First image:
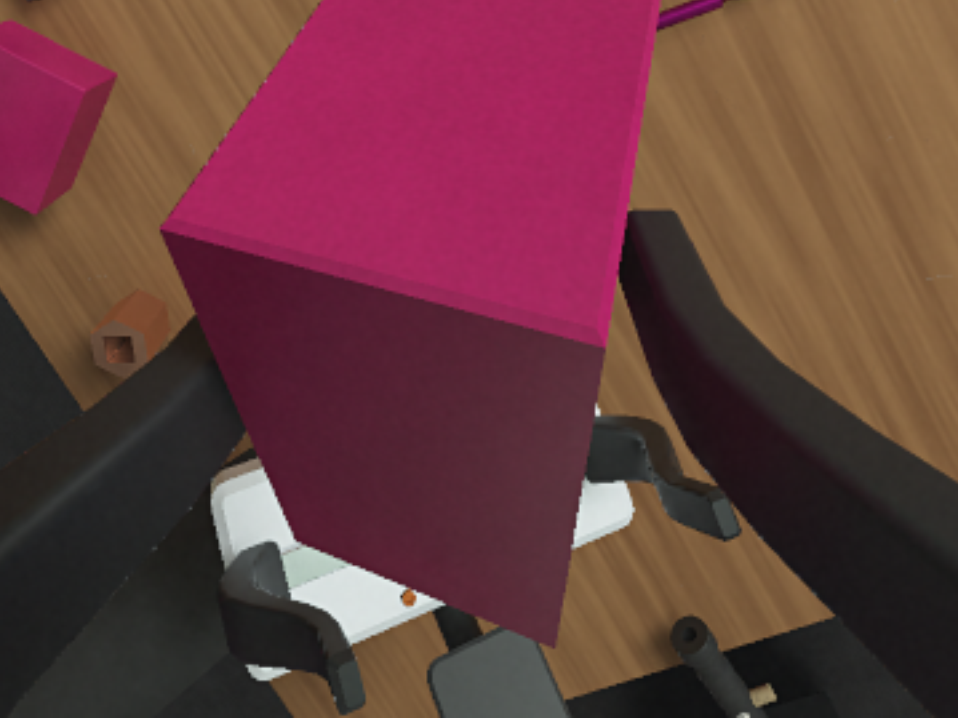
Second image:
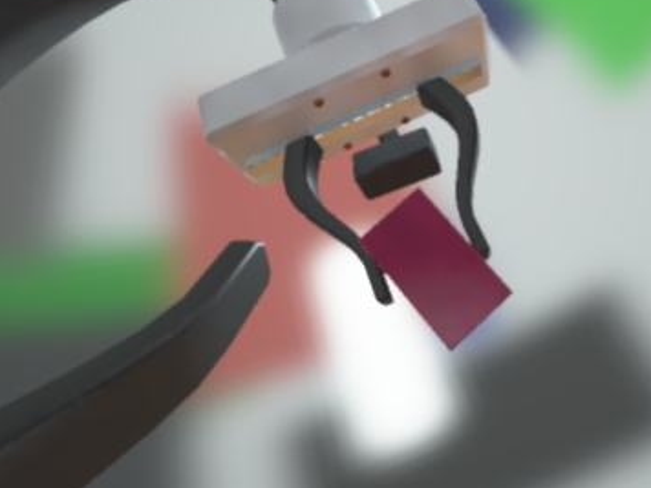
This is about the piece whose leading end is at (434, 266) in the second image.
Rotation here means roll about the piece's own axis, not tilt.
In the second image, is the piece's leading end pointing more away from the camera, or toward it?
Toward

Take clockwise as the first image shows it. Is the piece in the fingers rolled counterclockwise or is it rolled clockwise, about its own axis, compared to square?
Clockwise

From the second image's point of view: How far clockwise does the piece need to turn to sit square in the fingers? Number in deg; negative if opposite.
17.2

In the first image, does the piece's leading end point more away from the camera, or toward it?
Away
